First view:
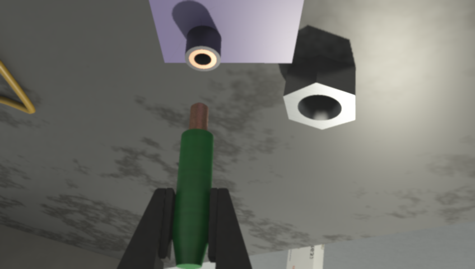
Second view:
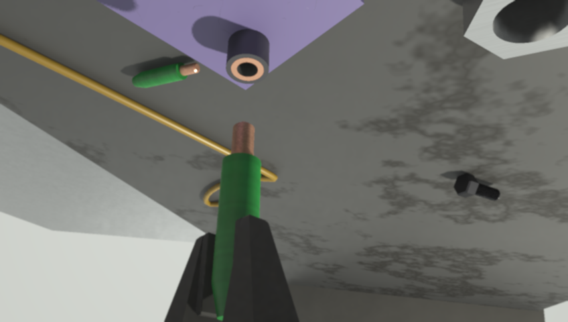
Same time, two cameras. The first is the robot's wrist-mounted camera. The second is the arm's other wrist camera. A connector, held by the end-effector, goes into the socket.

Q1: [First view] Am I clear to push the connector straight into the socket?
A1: Yes. It's lined up and straight, so slide it straight in.
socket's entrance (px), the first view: [202, 59]
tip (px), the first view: [199, 106]
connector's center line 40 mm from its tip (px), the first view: [190, 237]
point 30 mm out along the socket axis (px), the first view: [197, 136]
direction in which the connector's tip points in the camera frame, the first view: [0.00, -0.86, 0.51]
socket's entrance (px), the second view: [247, 69]
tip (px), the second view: [243, 125]
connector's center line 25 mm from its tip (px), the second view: [238, 216]
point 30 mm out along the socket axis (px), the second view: [241, 161]
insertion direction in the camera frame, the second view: [0.00, -0.86, 0.51]
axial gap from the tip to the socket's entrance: 19.4 mm
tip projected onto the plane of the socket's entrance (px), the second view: [247, 69]
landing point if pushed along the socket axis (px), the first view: [203, 59]
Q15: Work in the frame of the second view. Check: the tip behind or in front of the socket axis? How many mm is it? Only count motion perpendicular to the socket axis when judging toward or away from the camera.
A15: in front, 0.2 mm
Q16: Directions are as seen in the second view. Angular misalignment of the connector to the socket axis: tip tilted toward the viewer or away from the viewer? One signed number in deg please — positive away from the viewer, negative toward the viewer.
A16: 0.1
